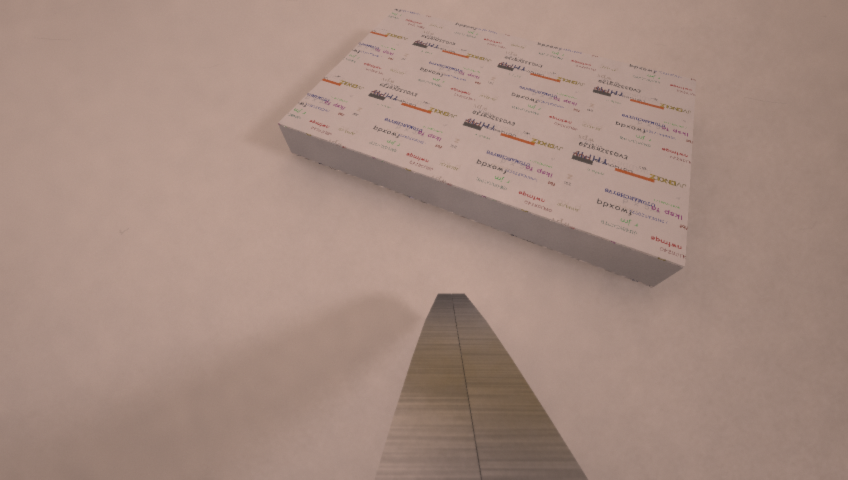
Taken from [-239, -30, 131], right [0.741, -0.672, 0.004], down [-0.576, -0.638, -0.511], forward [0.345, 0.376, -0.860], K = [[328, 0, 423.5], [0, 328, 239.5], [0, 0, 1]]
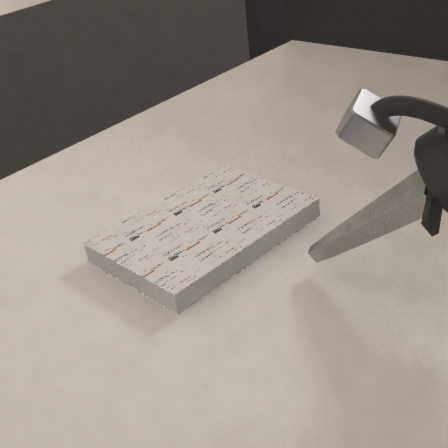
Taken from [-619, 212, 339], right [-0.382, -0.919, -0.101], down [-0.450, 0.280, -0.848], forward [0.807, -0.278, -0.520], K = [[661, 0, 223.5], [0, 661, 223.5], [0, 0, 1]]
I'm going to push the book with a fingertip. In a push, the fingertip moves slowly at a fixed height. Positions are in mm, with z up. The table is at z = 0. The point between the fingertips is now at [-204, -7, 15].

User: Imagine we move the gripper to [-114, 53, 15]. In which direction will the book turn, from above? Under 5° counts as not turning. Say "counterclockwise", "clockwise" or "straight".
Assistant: straight

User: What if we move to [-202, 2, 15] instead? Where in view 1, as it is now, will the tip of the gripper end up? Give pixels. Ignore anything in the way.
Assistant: [440, 285]

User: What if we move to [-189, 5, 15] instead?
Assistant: [458, 260]

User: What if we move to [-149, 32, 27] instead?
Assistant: [480, 152]

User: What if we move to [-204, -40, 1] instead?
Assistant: [511, 383]
